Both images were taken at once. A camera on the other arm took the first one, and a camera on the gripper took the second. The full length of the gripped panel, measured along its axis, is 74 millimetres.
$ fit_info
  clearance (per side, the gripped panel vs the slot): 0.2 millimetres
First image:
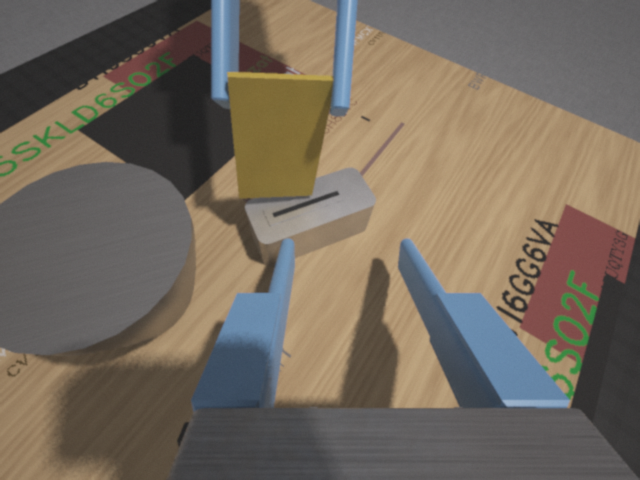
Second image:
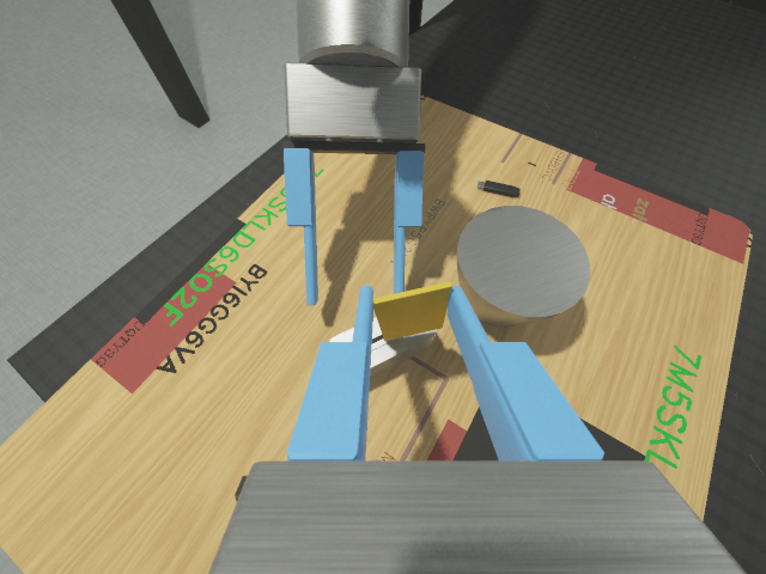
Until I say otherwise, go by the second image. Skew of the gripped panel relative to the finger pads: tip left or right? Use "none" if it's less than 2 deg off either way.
right
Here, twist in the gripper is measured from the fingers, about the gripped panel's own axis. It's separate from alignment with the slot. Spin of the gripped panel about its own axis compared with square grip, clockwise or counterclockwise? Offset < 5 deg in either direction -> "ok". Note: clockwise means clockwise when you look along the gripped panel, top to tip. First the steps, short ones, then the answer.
Across its tip, its midline runs from (384, 339) to (441, 326)
Square in the fingers, that would run from (383, 333) to (442, 331)
So it's rolled about 12° counterclockwise
=> counterclockwise
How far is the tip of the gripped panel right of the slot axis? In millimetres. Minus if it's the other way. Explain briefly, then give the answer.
Tip at (412, 332), slot at (387, 334)
Gap along the axis ≈ 5.6 mm
Pushed straight in, it lands at (412, 335)
Its miss has a component of 24.5 px right
Scale that way ≈ 1.37 px/mm
Offset = 24.5 / 1.37 = 17.9 mm
=> 17.9
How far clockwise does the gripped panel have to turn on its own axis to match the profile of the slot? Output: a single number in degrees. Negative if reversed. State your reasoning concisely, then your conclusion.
Across its tip, its midline runs from (384, 339) to (441, 326)
Matched to the slot, that would run from (386, 346) to (438, 319)
So it's rolled about 15° clockwise
=> -15
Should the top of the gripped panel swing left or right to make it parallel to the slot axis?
right
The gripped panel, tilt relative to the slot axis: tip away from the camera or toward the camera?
away
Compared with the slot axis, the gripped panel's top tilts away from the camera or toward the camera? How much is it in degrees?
toward, 4 deg
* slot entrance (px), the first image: (306, 203)
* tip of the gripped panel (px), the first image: (276, 195)
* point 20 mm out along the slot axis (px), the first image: (307, 182)
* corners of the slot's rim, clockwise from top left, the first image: (272, 213), (337, 190), (339, 194), (274, 217)
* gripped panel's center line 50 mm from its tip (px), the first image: (280, 125)
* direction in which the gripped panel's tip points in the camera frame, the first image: [-0.15, 0.52, 0.84]
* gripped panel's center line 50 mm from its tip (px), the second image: (412, 308)
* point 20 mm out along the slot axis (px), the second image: (388, 324)
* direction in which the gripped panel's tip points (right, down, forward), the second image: [0.09, 0.40, 0.91]
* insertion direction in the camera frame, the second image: [0.00, 0.45, 0.89]
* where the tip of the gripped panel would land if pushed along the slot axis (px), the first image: (276, 200)
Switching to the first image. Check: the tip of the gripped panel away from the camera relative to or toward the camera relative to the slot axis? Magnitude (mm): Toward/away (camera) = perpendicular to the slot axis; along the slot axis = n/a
away, 2.8 mm
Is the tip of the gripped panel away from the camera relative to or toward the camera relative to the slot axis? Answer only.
away
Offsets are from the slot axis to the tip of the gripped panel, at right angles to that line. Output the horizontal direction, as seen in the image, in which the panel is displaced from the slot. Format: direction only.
left
